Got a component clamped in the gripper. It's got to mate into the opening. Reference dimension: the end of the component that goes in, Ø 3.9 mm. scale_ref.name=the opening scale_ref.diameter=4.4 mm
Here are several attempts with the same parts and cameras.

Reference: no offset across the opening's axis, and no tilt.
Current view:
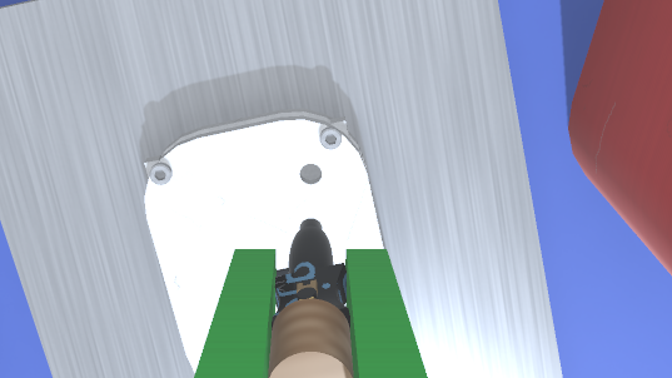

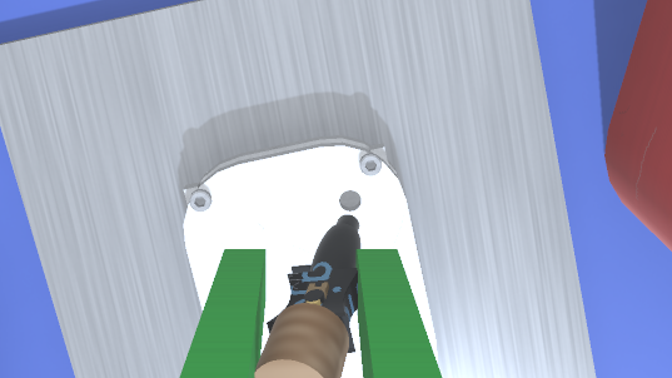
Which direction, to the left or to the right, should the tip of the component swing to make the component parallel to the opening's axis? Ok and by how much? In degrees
Left, 13°
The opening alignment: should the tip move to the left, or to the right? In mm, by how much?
Right, 1 mm
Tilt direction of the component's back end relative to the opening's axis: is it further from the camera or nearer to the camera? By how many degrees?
Further, 4°
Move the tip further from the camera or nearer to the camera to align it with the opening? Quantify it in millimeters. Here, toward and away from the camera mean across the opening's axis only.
Further, 5 mm
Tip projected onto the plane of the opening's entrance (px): [343, 177]

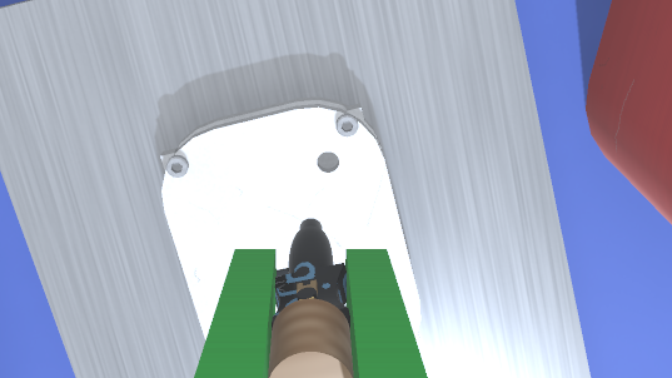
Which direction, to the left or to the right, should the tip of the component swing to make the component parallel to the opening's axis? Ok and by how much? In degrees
0°
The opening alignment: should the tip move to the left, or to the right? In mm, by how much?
Right, 4 mm
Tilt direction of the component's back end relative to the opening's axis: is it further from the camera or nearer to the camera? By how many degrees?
0°
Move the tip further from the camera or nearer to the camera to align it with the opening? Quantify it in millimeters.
Nearer, 3 mm
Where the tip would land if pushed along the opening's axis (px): [310, 174]

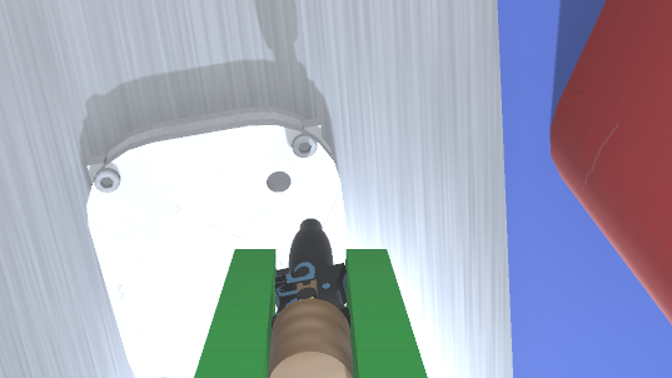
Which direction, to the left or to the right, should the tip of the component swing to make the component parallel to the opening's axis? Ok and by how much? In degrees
Left, 5°
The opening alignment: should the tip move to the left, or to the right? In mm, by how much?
Left, 4 mm
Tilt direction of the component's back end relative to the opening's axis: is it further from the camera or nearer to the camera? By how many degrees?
Nearer, 10°
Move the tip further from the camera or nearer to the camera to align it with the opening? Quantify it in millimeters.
Nearer, 4 mm
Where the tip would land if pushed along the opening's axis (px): [305, 198]

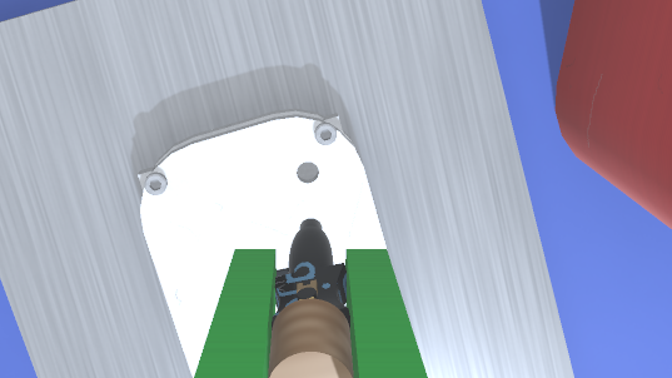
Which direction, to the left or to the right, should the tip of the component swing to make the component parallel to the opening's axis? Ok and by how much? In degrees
Left, 5°
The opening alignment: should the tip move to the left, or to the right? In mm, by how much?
Right, 1 mm
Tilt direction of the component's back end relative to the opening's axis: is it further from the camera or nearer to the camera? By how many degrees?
Further, 3°
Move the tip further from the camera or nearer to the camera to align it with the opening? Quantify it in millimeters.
Nearer, 2 mm
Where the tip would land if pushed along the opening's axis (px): [302, 183]

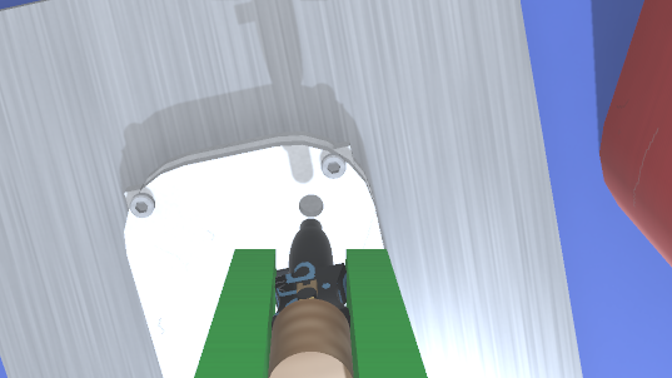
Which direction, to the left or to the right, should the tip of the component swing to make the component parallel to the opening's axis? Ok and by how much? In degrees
0°
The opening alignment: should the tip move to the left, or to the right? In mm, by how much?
0 mm
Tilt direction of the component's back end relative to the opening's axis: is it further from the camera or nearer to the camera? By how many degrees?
0°
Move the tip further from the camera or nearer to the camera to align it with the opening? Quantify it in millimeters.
Nearer, 1 mm
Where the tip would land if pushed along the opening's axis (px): [311, 213]

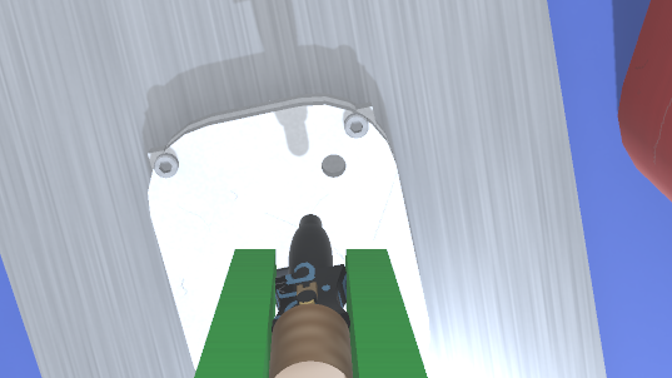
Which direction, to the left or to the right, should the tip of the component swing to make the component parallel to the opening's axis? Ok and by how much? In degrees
0°
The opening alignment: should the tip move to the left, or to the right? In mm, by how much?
Right, 4 mm
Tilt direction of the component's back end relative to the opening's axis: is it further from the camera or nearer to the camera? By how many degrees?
Further, 3°
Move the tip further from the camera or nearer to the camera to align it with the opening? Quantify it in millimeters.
Nearer, 7 mm
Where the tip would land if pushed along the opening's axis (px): [310, 202]

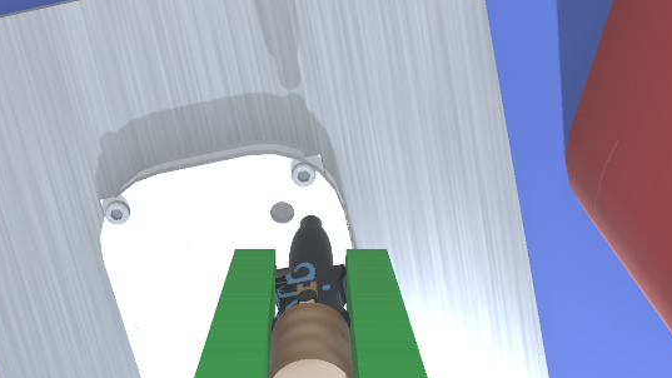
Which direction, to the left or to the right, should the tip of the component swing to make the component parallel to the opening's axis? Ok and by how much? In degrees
0°
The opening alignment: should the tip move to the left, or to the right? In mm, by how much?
Left, 5 mm
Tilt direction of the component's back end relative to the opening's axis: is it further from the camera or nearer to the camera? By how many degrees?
0°
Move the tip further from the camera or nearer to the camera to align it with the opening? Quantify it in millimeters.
Further, 3 mm
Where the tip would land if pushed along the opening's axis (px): [310, 201]
